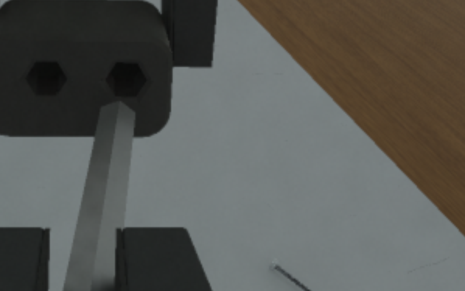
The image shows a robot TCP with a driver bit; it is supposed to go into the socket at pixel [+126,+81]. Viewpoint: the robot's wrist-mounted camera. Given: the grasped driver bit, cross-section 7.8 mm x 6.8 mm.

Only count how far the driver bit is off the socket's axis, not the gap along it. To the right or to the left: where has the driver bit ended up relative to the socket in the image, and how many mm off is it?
To the left, 2.4 mm
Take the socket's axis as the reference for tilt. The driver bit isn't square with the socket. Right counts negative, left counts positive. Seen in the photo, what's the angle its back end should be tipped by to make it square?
-6°
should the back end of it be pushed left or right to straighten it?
right
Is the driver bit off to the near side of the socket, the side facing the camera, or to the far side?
far
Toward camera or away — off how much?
5.8 mm away from the camera.
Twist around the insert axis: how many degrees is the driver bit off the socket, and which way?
23°, counterclockwise
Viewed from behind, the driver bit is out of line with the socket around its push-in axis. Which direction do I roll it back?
Clockwise
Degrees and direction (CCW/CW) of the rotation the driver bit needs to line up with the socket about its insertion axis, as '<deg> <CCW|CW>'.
23 CW
